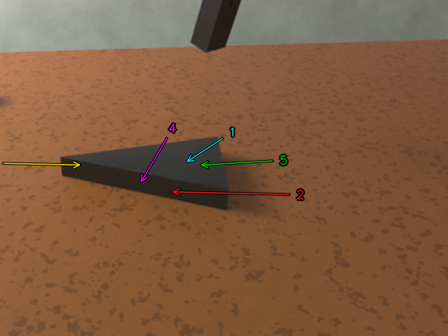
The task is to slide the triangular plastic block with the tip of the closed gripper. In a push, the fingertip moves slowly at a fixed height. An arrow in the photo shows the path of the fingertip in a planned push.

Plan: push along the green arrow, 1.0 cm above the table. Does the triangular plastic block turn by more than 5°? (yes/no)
no
